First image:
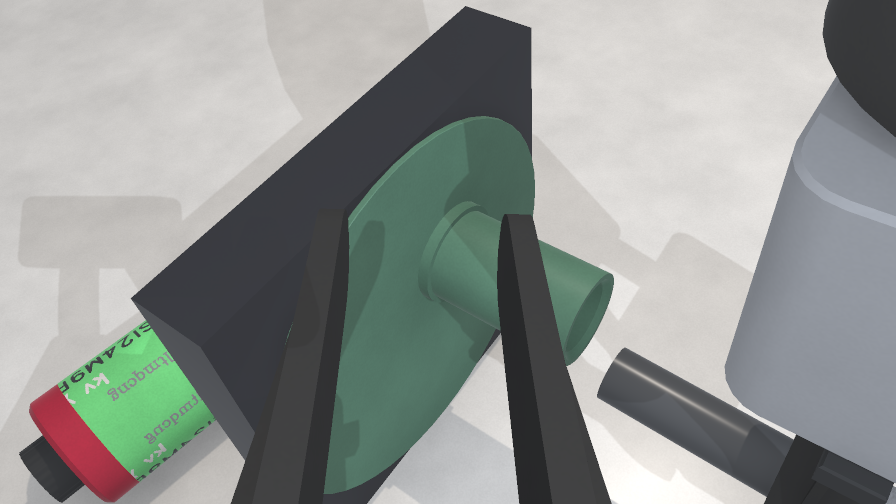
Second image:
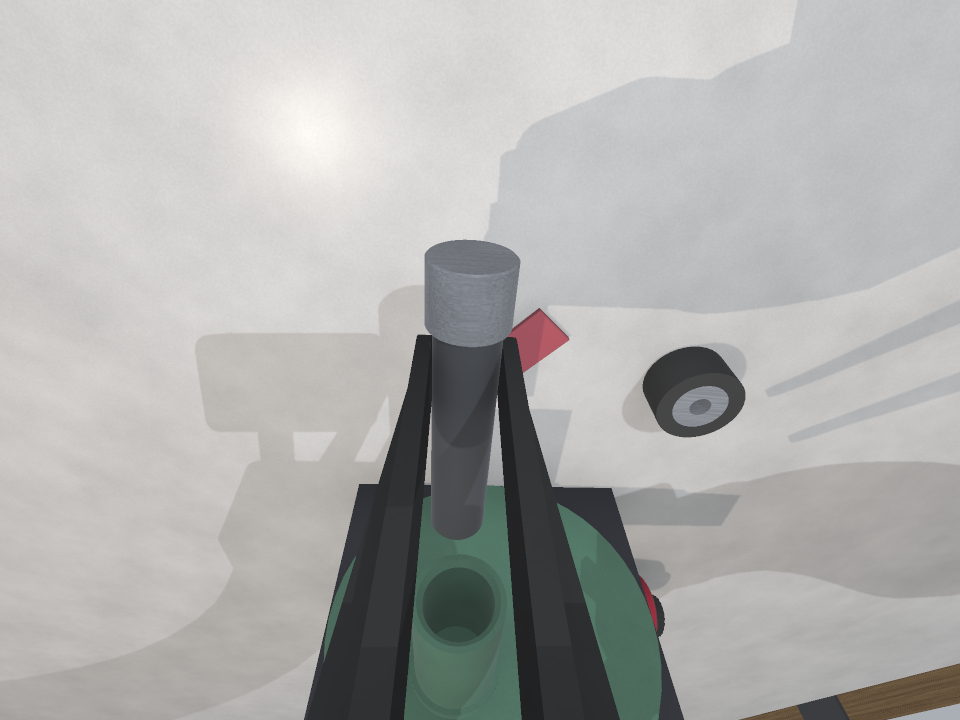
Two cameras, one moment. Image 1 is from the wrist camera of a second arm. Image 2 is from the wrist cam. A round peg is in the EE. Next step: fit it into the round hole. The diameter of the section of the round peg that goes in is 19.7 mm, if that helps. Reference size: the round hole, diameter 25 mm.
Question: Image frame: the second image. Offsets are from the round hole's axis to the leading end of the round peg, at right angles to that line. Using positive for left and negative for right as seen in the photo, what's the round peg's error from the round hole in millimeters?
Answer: +2 mm
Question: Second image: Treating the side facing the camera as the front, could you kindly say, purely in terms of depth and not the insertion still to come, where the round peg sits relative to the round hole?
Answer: Behind it
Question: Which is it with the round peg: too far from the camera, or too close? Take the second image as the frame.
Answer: Too far from the camera, 26 mm.
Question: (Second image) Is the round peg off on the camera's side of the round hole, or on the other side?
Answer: the other side
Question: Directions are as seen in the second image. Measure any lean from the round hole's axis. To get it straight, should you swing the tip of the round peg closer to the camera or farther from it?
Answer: farther
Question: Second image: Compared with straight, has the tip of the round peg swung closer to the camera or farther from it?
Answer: closer
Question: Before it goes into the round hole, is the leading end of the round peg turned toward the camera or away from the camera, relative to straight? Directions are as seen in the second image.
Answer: toward
